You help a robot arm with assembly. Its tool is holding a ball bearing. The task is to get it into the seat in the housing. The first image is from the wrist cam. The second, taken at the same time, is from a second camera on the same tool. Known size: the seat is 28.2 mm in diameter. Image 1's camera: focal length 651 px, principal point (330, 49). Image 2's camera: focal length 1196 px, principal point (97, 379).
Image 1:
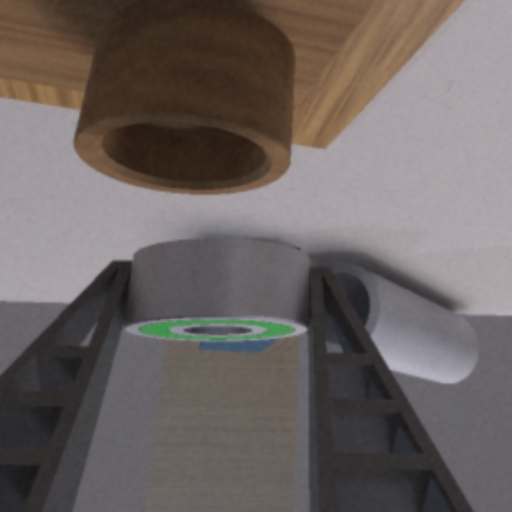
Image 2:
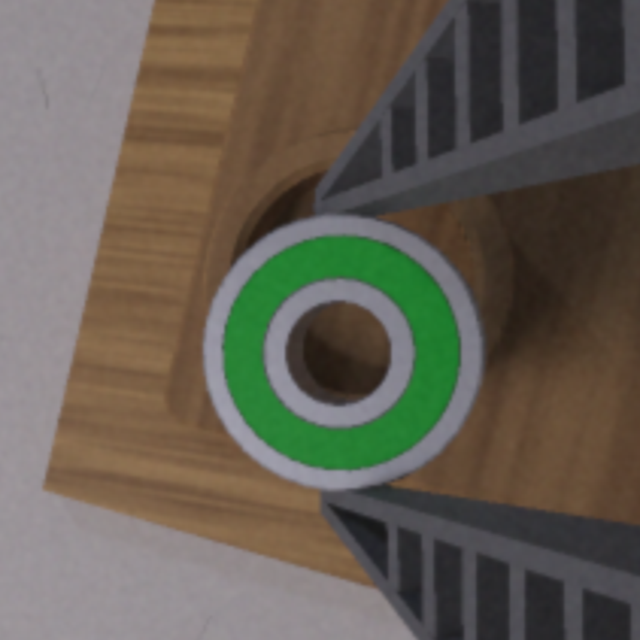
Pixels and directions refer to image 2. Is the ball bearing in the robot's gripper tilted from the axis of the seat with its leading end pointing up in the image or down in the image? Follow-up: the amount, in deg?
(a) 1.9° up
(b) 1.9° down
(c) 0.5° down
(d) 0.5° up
a
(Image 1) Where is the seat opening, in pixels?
(184, 159)
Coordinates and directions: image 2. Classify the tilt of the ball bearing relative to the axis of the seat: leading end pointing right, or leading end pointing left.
right
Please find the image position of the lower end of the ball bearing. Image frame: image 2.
(351, 349)
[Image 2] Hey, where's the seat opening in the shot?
(352, 280)
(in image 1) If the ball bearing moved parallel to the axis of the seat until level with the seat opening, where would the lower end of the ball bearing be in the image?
(232, 158)
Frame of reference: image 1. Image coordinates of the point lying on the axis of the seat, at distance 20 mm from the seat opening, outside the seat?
(167, 278)
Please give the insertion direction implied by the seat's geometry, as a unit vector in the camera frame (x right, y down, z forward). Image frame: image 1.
[0.01, -0.85, 0.53]
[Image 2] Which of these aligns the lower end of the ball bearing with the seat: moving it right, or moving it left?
left
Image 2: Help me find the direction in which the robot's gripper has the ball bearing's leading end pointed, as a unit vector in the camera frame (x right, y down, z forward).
[0.33, -0.06, 0.94]
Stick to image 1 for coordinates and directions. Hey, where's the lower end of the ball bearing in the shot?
(222, 259)
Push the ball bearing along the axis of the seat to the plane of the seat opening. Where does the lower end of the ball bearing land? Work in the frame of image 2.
(366, 349)
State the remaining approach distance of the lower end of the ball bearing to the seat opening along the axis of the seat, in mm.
17.2 mm
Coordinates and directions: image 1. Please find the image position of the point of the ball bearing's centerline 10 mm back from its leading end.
(218, 327)
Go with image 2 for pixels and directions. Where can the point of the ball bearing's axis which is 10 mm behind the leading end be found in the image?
(338, 353)
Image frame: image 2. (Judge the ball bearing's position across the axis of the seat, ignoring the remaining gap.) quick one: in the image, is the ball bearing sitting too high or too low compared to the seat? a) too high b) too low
b
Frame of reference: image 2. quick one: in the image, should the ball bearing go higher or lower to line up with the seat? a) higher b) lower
a
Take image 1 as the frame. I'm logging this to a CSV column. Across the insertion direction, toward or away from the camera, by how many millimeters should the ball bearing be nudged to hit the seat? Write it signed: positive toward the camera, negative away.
-2.4
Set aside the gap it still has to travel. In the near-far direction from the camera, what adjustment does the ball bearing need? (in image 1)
Move it farther from the camera.
